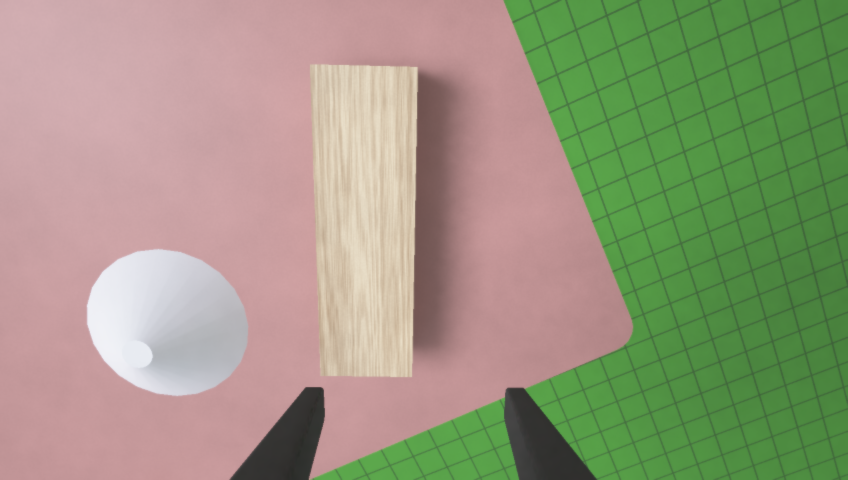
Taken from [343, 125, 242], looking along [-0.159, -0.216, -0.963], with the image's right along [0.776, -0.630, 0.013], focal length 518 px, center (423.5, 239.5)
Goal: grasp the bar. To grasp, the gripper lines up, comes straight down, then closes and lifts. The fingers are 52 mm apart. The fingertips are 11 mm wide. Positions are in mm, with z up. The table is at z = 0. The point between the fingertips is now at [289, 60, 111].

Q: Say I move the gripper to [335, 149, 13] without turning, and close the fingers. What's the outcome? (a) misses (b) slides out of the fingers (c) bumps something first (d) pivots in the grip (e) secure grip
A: e

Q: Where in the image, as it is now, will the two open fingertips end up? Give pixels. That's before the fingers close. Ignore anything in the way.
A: [302, 62] and [427, 63]

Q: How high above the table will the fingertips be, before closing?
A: 13 mm
